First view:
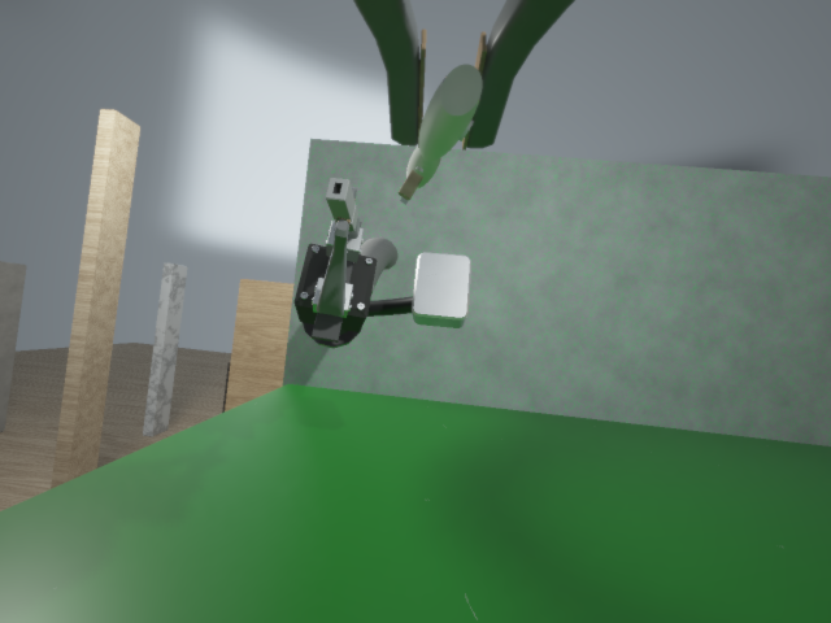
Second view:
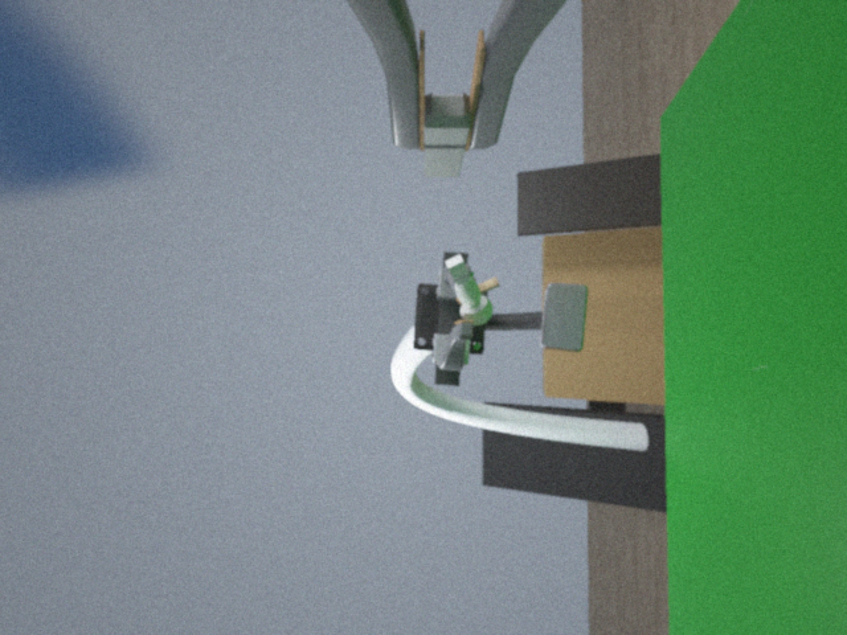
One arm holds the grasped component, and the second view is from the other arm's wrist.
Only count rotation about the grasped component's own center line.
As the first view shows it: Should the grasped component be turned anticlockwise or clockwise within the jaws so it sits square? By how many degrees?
anticlockwise, 28.1°
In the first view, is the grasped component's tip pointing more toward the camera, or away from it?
away
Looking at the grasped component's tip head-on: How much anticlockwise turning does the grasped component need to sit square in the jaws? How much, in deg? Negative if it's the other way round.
-28.1
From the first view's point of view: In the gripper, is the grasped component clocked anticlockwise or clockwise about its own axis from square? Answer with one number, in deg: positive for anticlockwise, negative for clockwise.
-28.1
